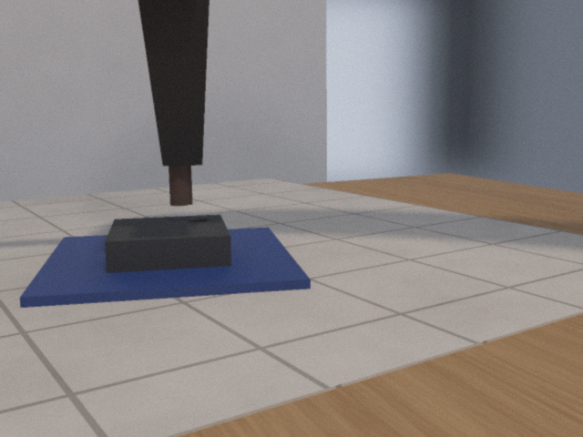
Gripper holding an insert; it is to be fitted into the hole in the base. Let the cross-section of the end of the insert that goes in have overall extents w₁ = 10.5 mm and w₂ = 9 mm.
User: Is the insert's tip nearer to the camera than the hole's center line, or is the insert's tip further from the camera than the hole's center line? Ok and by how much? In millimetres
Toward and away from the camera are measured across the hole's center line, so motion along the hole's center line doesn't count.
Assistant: Hard to tell from this view: somewhere between 12 mm nearer and 0 mm. I'd look again from closer, or from another side.
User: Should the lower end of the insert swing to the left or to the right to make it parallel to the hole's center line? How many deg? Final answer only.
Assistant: 0 deg
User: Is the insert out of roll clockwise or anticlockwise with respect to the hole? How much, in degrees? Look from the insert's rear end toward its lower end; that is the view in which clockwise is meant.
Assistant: 3 deg clockwise
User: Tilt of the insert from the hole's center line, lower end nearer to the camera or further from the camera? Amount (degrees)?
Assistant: 0 deg
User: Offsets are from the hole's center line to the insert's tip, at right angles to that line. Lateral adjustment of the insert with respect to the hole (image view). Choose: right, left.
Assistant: Right
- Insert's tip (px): [179, 204]
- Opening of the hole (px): [197, 220]
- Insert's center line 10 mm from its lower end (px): [179, 183]
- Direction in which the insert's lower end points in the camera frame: [0.01, 0.98, 0.17]
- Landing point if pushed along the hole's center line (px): [180, 223]
